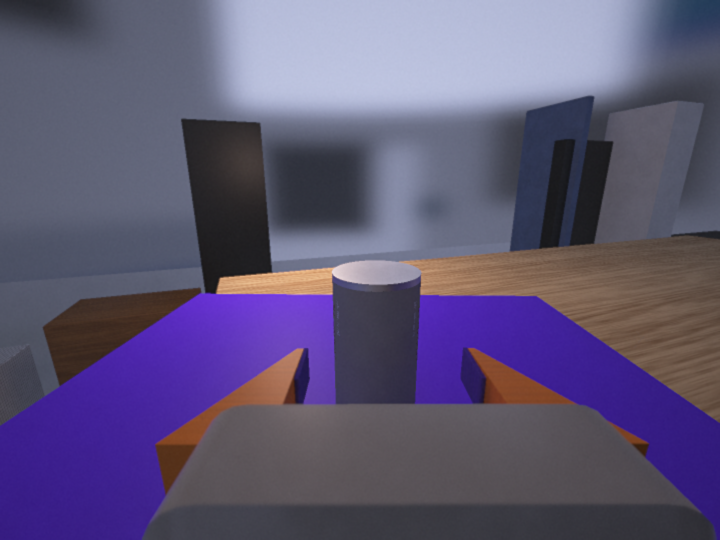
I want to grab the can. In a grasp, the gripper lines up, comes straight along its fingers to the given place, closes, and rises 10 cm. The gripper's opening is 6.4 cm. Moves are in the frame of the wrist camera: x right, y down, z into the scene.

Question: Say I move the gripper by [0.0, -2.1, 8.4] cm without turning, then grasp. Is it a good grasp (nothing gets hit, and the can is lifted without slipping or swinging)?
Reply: No.

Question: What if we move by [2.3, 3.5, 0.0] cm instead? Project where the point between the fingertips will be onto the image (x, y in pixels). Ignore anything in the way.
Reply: [440, 447]

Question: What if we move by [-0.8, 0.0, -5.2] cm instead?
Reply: [370, 420]

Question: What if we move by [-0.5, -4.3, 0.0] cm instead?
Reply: [372, 260]

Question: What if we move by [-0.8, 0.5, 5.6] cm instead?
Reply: [363, 343]
